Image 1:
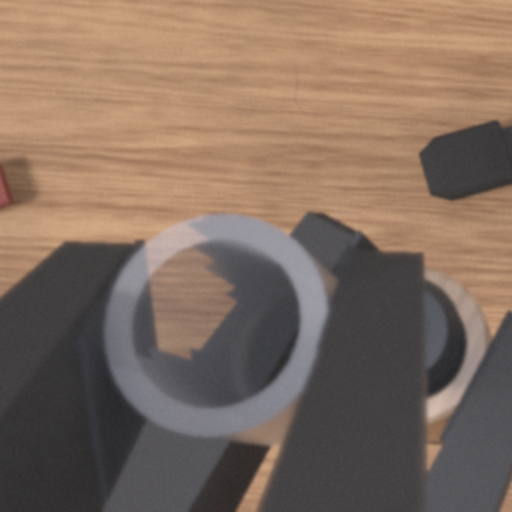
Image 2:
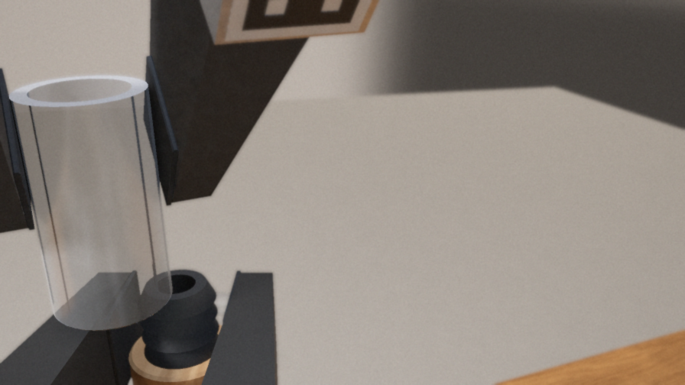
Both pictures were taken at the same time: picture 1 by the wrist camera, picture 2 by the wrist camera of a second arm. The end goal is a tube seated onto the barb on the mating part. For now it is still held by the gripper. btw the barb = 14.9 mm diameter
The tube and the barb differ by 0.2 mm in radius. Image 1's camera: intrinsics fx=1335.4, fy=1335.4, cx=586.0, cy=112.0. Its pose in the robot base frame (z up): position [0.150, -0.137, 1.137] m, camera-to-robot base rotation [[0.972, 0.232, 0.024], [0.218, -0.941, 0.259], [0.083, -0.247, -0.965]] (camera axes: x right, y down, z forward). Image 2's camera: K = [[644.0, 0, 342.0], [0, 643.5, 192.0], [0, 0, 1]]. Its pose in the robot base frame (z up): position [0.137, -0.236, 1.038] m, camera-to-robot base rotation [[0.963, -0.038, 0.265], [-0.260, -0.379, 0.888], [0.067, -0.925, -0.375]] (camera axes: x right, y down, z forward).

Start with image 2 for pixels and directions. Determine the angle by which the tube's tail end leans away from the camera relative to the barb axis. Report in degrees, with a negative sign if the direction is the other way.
-0.8

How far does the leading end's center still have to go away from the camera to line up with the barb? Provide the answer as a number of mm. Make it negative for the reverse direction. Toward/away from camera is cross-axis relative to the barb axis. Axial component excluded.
5

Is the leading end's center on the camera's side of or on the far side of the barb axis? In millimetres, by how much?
5 mm to the camera's side
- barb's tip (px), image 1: (398, 331)
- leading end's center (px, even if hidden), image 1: (296, 359)
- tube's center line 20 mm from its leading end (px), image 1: (259, 342)
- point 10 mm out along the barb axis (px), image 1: (388, 320)
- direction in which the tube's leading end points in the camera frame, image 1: [-0.02, 0.27, 0.96]
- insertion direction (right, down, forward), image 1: [-0.02, 0.28, 0.96]
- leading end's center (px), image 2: (114, 298)
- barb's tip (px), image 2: (175, 283)
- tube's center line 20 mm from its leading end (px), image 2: (97, 195)
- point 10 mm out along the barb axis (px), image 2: (170, 236)
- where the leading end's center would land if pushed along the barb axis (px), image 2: (115, 308)
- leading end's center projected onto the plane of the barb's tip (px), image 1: (299, 361)

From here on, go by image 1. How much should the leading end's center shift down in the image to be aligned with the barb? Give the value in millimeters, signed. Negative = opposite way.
-4
